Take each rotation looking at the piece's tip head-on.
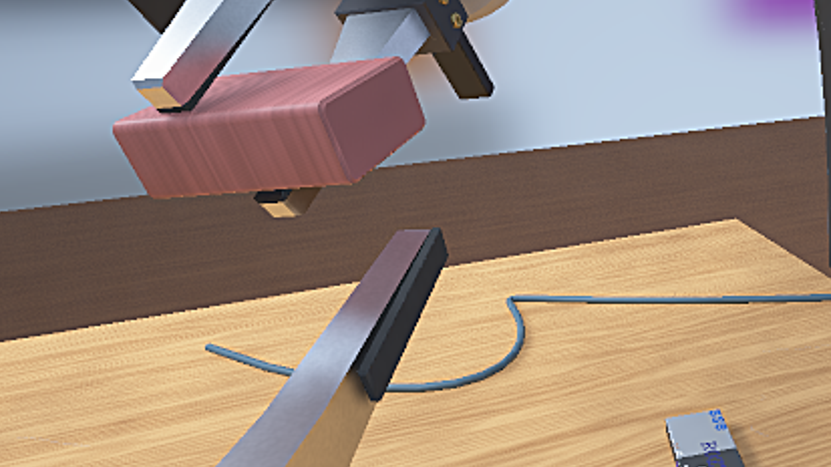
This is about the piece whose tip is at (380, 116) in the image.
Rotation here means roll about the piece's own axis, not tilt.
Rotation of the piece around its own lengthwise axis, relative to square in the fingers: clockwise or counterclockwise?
Clockwise
